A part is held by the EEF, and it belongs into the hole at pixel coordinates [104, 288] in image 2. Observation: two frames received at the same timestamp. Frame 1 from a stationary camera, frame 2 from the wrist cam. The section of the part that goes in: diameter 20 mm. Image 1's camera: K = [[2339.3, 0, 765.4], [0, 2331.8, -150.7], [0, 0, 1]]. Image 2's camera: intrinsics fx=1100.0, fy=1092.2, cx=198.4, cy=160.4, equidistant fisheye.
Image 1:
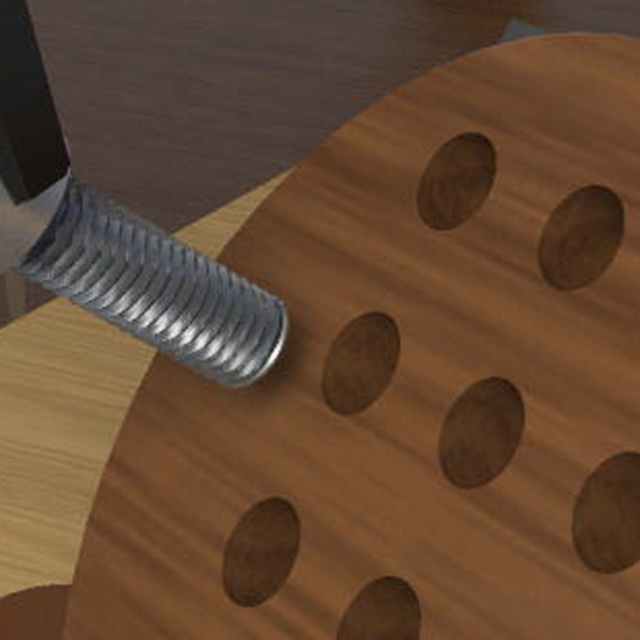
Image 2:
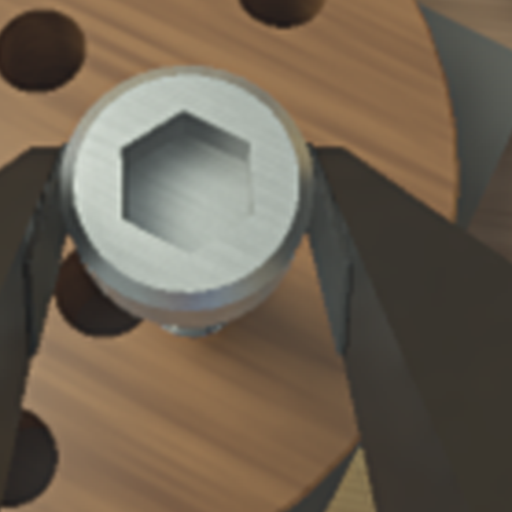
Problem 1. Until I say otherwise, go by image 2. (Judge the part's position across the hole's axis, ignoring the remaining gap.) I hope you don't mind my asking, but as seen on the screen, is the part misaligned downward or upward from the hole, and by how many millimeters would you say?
Downward, 2.6 mm

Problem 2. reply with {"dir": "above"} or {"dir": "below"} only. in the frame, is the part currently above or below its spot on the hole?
{"dir": "below"}

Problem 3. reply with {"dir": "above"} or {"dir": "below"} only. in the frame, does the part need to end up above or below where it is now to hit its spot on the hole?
{"dir": "above"}

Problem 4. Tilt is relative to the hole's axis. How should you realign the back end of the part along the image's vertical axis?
Tilt it up

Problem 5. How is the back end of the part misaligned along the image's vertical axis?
Tilted down

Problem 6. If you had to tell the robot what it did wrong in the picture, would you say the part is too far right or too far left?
I'd say it's too far right.

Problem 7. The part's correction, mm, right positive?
-17.9 mm

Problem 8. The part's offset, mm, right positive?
17.9 mm
